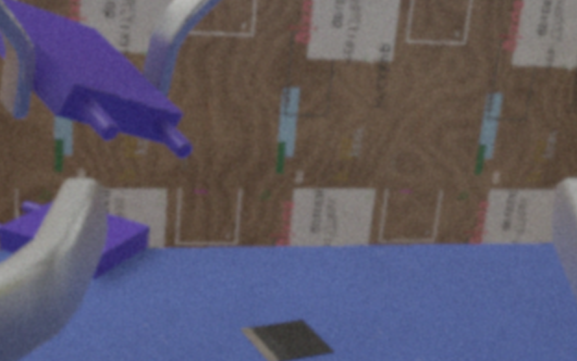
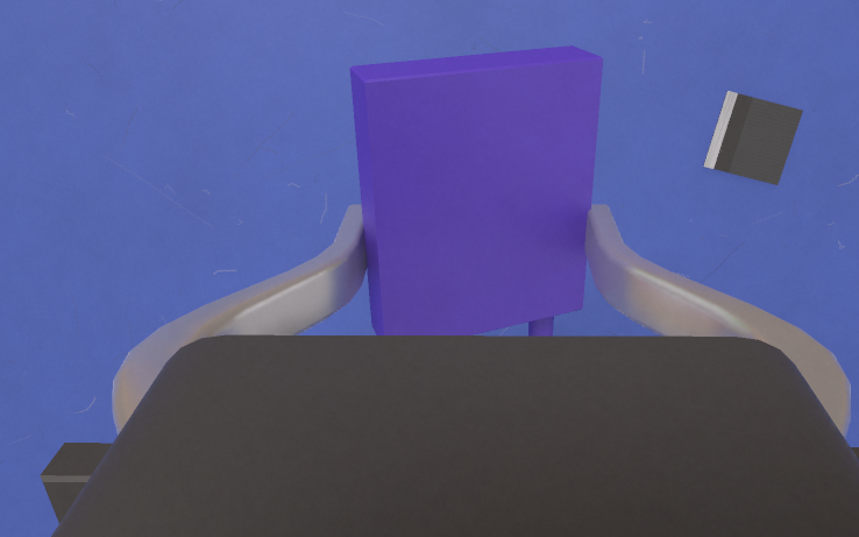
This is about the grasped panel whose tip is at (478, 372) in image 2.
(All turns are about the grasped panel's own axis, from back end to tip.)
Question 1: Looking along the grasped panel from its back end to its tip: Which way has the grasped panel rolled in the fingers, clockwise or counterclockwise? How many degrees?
22° counterclockwise
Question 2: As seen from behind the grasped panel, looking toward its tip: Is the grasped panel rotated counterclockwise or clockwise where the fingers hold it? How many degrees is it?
22° counterclockwise
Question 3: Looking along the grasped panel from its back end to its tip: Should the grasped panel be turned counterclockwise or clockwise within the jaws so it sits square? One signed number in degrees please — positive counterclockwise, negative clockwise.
-22
